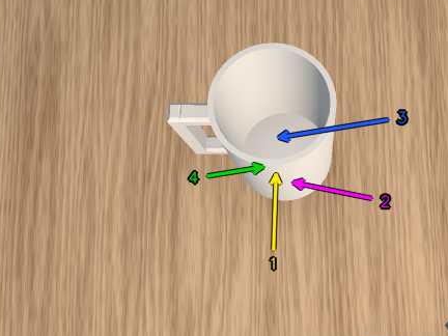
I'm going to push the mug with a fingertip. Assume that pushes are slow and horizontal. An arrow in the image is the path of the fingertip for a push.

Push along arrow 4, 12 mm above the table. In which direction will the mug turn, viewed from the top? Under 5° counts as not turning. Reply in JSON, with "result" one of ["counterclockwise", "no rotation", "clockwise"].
{"result": "counterclockwise"}
